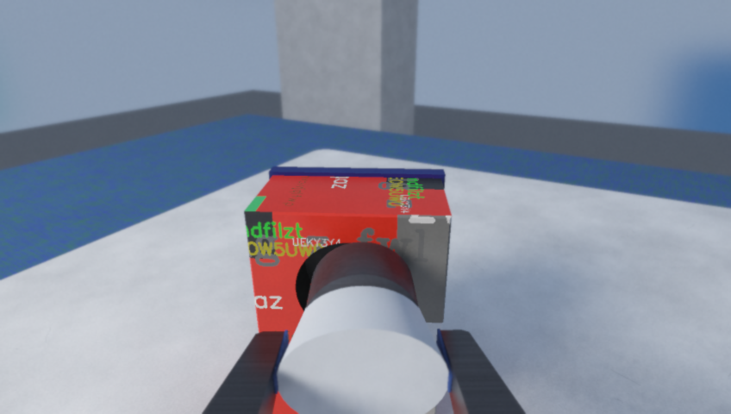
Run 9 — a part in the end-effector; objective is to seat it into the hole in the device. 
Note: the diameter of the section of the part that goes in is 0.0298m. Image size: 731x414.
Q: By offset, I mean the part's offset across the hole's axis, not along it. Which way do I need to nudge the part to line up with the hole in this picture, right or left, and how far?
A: Left, 3.7 mm

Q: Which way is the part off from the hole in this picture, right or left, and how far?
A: Right, 3.7 mm

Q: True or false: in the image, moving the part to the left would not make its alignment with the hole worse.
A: True

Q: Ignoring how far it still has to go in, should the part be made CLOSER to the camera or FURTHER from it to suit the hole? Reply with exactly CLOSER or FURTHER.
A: FURTHER

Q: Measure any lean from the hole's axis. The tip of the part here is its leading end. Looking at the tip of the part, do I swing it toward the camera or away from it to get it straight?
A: Toward

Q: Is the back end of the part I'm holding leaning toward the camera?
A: Yes.

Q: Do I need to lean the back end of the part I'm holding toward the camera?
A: No.

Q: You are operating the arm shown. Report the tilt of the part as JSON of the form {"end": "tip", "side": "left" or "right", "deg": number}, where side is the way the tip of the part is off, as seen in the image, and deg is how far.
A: {"end": "tip", "side": "left", "deg": 4}
